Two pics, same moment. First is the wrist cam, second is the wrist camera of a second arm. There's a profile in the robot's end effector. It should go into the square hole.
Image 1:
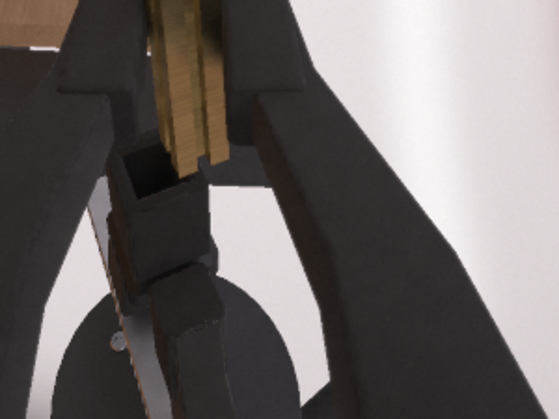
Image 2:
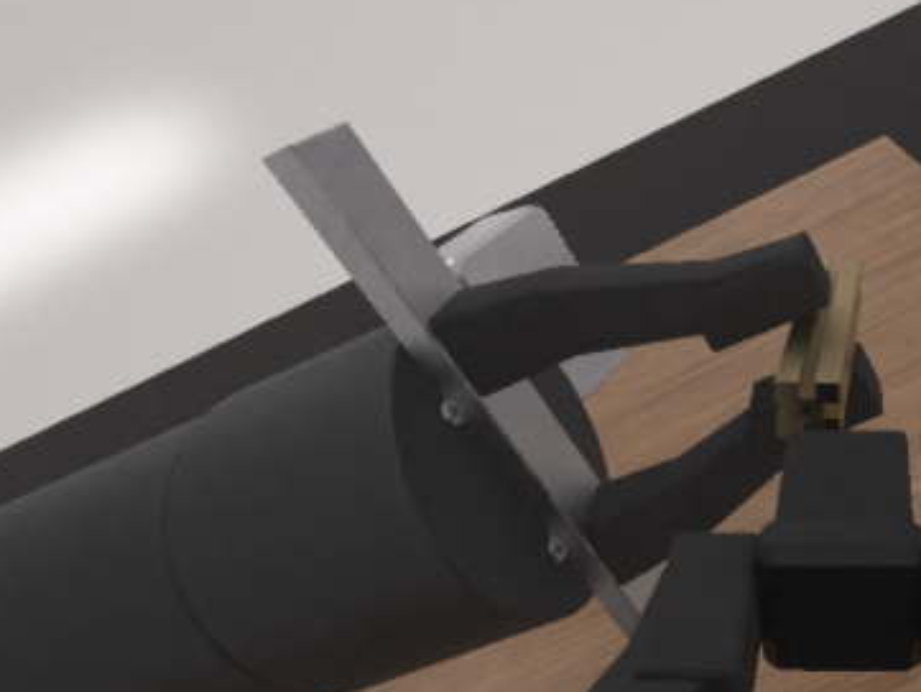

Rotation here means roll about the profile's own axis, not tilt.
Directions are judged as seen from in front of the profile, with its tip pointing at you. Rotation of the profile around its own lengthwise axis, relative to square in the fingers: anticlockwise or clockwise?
clockwise
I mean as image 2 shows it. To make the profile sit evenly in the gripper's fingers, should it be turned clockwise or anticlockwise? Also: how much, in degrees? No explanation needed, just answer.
23° anticlockwise
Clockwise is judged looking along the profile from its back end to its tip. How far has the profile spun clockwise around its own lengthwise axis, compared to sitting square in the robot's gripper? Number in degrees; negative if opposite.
-23
